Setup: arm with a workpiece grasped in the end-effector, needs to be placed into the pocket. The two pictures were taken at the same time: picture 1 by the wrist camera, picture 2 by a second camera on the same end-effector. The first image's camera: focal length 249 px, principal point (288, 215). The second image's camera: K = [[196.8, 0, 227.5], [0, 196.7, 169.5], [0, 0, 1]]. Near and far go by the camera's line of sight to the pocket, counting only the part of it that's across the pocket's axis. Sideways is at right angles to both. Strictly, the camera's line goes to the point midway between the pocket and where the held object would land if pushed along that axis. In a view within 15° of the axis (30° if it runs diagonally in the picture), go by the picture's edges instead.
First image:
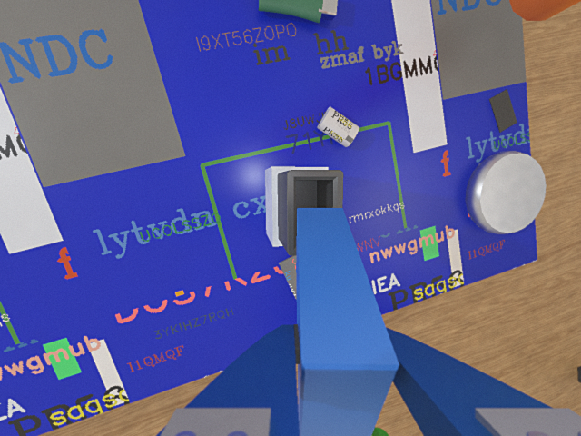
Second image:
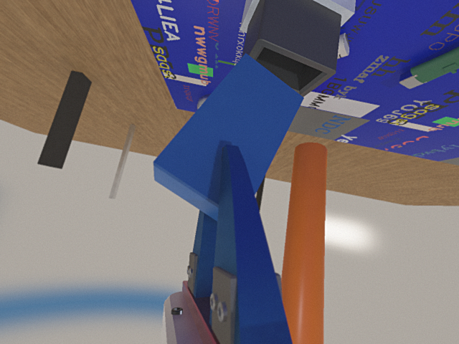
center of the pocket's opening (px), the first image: (315, 213)
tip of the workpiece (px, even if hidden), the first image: (317, 239)
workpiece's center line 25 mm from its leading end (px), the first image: (321, 270)
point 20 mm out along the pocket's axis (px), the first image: (326, 217)
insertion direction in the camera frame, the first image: [-0.18, -0.13, 0.97]
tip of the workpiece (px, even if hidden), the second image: (265, 89)
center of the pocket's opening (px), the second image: (283, 74)
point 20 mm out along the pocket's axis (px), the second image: (279, 101)
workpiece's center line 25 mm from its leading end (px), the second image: (248, 115)
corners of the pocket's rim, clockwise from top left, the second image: (263, 49), (322, 74), (298, 93), (248, 74)
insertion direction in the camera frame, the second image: [0.18, -0.97, 0.17]
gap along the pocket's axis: 17.9 mm
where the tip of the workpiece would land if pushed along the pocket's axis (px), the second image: (270, 63)
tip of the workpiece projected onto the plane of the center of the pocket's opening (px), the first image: (309, 232)
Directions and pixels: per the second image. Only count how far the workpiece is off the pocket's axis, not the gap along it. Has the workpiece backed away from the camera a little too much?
No
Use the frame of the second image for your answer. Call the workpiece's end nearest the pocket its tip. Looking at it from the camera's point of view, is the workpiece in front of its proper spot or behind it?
front
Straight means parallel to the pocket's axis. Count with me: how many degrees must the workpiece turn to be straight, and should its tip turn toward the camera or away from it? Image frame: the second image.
20 degrees, toward the camera.
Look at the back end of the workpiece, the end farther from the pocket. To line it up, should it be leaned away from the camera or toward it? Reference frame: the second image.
Away
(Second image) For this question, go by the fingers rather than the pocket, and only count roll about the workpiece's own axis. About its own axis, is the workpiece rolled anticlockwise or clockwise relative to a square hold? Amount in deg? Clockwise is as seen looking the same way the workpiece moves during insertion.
0°
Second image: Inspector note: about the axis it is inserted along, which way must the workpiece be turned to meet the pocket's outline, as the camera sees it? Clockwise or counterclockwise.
clockwise
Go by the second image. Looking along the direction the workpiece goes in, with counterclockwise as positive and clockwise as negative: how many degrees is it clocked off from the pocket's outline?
2°
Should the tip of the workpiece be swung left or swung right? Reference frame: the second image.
It should be swung left.
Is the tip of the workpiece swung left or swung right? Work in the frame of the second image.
It's swung right.
